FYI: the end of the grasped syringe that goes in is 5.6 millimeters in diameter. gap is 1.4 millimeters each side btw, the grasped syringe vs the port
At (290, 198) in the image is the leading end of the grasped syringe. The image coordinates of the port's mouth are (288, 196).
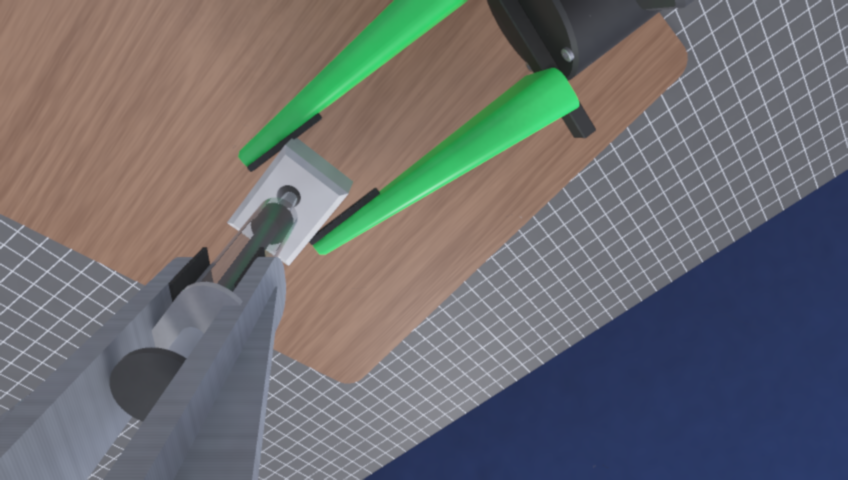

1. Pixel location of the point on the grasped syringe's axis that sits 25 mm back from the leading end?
(271, 225)
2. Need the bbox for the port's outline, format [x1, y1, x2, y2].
[276, 185, 300, 208]
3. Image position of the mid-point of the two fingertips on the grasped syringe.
(238, 275)
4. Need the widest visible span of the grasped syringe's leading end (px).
14
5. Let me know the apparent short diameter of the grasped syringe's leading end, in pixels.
12
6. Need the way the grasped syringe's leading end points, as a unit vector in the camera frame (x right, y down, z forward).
[-0.01, -0.39, 0.92]
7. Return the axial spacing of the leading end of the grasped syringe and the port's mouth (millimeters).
5.8
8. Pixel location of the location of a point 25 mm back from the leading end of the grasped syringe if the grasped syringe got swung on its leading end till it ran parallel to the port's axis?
(269, 226)
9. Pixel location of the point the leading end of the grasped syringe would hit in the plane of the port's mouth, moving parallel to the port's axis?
(294, 192)
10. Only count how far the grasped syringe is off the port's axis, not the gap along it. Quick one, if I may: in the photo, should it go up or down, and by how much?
Down, 1.4 mm
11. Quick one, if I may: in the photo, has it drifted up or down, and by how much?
Up, 1.4 mm
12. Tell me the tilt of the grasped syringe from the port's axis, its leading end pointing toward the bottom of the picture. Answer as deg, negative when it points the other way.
0
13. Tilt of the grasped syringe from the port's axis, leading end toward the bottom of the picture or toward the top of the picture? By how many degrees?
0 deg
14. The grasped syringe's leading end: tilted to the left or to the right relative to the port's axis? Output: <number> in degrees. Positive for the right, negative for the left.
-1
